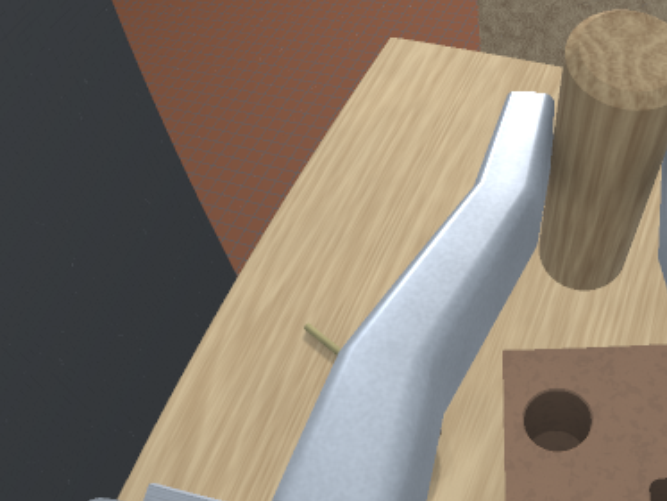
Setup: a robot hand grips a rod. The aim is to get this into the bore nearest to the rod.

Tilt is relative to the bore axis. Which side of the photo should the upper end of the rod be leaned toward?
The left.
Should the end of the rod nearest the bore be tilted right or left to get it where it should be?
right
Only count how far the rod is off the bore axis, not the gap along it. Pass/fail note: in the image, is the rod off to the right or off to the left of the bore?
Off to the right
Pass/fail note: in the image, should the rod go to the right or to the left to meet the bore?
To the left
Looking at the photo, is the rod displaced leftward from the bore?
No
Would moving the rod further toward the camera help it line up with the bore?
Yes
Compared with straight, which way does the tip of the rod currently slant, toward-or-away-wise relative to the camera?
Away from the camera
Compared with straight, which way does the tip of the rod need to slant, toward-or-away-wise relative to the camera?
Toward the camera
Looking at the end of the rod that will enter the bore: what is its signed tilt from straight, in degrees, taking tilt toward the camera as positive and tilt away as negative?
-10.9°
